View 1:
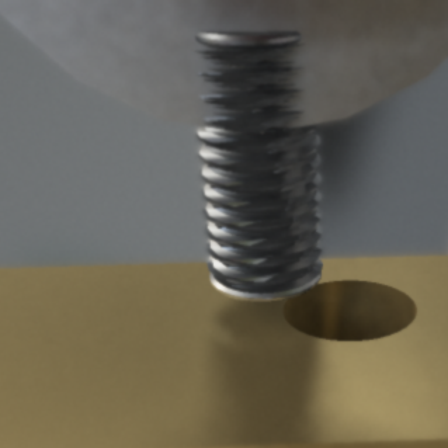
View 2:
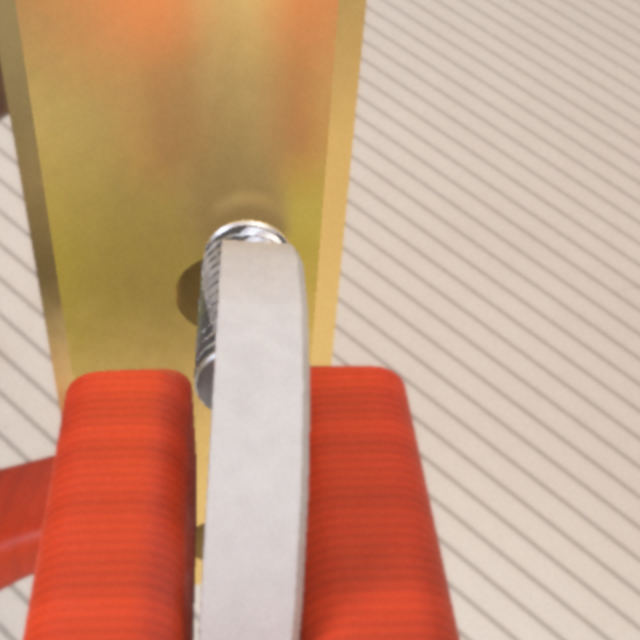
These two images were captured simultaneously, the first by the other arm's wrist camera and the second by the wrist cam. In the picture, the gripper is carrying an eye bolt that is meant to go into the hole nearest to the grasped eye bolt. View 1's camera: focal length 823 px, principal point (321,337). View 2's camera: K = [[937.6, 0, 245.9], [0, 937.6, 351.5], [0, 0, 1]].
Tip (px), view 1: (266,277)
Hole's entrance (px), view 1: (349,308)
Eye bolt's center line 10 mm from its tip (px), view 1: (255,80)
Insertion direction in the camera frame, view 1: [0.02, 0.87, 0.49]
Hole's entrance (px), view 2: (223,295)
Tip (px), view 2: (248,255)
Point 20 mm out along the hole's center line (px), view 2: (225,526)
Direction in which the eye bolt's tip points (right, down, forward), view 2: [0.01, -0.66, 0.75]
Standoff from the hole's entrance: 1.1 mm
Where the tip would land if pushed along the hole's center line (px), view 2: (247,245)
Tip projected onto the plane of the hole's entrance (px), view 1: (267,297)
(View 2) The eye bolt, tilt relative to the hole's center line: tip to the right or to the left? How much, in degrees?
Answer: Right, 2 degrees
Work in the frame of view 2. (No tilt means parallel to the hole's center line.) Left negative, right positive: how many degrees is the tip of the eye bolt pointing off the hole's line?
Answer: 2°
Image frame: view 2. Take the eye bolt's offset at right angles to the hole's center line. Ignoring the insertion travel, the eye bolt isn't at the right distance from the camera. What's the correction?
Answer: Move it farther from the camera.
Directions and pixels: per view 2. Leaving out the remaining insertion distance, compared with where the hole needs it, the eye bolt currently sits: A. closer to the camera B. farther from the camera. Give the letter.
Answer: A
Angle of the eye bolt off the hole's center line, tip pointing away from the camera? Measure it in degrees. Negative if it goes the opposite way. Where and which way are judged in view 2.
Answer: 0
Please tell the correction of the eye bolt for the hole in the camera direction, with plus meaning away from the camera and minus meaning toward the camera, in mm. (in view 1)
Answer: -1.6 mm
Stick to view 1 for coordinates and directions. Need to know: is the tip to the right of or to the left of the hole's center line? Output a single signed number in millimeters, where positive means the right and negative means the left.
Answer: -4.2
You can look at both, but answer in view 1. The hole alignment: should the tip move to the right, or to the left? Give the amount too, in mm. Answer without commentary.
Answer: Right, 4.2 mm
